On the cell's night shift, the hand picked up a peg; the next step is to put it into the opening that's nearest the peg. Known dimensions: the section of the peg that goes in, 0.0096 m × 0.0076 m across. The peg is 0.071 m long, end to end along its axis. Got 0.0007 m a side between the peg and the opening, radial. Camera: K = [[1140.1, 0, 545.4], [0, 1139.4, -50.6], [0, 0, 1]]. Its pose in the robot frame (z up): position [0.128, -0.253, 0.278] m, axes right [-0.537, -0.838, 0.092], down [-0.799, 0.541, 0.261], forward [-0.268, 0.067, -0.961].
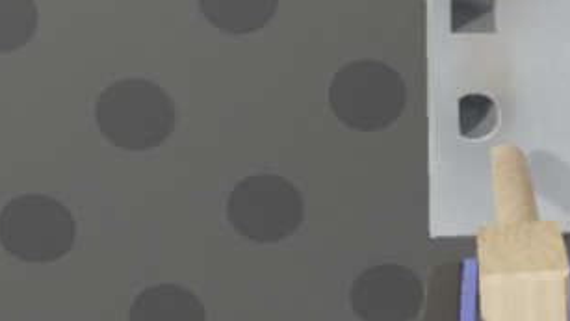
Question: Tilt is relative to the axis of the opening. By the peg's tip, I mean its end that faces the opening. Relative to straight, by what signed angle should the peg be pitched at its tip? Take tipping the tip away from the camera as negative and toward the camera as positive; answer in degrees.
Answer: +8°
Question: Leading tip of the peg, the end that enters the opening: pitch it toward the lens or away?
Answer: Toward the lens
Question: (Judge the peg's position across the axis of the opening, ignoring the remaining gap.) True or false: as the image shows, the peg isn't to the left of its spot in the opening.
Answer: True
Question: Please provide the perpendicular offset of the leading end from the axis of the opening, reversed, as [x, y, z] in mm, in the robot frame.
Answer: [7.6, 2.2, 0.0]
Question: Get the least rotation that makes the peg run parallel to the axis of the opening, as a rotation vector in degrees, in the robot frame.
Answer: [-4, -7, 0]
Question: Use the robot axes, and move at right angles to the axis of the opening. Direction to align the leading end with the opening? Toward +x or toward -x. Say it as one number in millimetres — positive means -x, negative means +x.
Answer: -7.6
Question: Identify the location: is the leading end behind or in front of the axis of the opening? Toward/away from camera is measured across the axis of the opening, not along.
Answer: behind
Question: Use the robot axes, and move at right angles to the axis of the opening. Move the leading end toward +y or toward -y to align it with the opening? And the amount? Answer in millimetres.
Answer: 2.2 mm +y
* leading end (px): (505, 166)
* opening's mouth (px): (474, 117)
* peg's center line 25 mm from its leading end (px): (511, 208)
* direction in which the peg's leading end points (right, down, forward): [-0.08, -0.13, 0.99]
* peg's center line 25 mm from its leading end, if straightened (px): (512, 224)
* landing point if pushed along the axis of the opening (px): (501, 137)
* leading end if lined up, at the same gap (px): (476, 144)
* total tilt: 8°
